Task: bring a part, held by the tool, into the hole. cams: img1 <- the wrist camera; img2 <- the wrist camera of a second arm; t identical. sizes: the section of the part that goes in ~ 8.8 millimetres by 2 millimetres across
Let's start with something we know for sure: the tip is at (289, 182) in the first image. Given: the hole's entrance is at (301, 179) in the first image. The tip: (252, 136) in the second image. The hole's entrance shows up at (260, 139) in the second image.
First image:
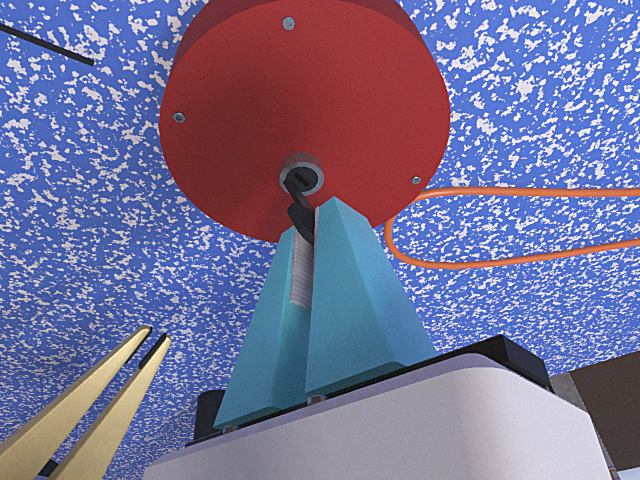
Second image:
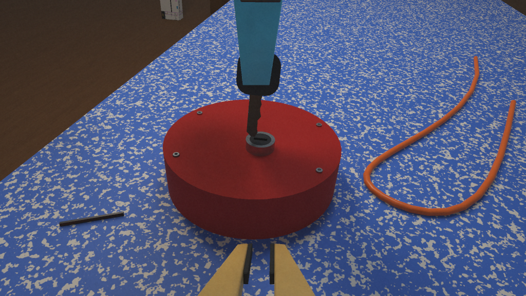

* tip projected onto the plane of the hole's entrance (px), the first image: (289, 176)
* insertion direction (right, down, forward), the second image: [-0.04, 0.82, 0.57]

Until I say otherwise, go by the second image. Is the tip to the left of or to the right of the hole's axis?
left
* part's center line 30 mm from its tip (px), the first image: (312, 217)
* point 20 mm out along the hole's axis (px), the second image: (261, 113)
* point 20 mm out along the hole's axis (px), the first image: (304, 210)
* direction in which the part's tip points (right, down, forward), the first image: [-0.35, -0.56, 0.76]

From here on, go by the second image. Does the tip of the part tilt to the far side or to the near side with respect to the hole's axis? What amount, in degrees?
near side, 19°

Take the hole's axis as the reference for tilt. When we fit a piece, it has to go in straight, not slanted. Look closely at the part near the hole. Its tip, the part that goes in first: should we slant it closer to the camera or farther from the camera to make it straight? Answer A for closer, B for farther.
B

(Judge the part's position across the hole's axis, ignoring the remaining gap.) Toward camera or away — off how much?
2.3 mm toward the camera.

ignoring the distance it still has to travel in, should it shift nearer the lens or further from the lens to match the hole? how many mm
further from the lens, 2.3 mm

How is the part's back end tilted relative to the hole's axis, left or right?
right
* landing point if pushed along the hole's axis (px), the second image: (252, 140)
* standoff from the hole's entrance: 3.7 mm

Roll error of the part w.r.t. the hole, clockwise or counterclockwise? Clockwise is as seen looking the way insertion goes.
counterclockwise

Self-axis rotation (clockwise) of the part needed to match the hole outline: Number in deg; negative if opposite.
10
